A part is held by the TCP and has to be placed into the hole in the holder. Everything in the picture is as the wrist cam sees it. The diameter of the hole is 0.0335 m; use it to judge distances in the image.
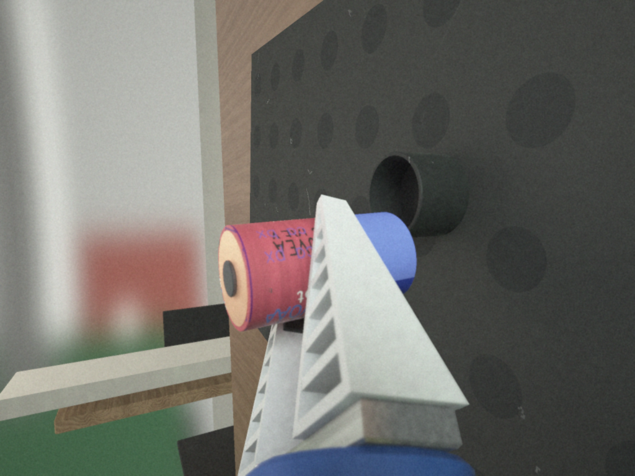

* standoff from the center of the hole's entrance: 12.0 mm
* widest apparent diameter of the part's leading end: 86 px
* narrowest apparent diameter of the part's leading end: 54 px
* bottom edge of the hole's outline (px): [393, 234]
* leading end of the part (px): [386, 254]
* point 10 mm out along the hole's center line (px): [372, 195]

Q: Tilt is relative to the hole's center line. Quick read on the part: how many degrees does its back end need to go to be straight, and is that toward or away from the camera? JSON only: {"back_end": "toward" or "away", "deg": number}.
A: {"back_end": "away", "deg": 2}

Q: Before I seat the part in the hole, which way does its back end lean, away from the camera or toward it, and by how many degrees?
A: Toward the camera, by 2 degrees.

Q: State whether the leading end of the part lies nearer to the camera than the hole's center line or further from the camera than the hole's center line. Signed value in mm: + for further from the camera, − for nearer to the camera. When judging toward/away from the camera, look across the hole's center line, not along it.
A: -11.0

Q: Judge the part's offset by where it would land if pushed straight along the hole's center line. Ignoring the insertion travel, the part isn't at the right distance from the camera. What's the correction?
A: Move it farther from the camera.
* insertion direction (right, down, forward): [0.89, -0.05, 0.45]
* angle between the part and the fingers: 68°
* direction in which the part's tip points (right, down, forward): [0.87, -0.10, 0.48]
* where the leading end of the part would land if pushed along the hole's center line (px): [411, 252]
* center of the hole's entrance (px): [391, 195]
